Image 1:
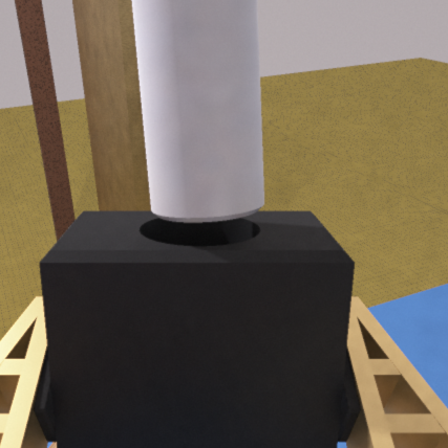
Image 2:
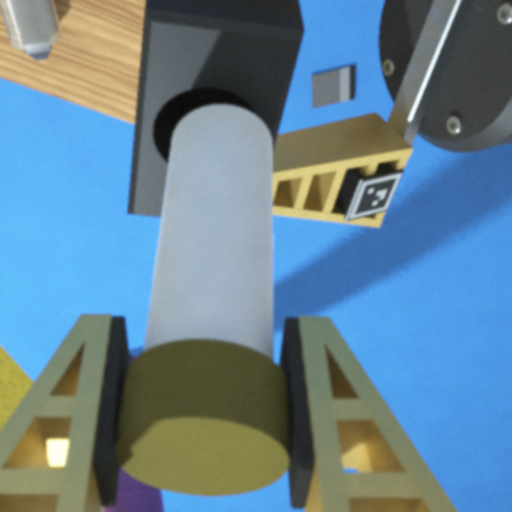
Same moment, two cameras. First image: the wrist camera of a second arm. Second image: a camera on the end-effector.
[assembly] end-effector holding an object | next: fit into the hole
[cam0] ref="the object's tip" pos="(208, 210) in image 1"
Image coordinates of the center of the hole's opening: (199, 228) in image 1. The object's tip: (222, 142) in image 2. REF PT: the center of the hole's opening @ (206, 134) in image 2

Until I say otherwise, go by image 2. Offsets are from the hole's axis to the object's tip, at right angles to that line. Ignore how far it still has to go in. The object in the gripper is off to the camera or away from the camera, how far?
To the camera, 1.0 mm.
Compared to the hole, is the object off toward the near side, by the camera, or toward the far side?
Toward the near side, 1.0 mm.
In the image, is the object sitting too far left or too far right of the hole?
Right
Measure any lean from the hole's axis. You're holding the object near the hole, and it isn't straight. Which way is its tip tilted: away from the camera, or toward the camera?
toward
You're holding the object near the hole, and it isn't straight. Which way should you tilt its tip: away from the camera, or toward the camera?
away
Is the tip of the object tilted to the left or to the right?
The tip is tilted to the right.
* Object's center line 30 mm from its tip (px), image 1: (197, 38)
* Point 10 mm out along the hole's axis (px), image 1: (199, 176)
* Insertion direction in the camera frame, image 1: [0.00, 0.95, 0.31]
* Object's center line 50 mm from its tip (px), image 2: (209, 341)
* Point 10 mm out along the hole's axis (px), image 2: (206, 163)
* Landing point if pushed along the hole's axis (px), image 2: (222, 130)
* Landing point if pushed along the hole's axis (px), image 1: (207, 232)
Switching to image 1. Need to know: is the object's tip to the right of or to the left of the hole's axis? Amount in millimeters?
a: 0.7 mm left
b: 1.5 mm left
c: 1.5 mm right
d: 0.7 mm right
c
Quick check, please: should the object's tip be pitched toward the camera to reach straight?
No
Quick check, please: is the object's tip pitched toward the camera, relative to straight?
Yes
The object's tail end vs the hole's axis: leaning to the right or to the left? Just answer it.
Left
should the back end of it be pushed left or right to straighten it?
right
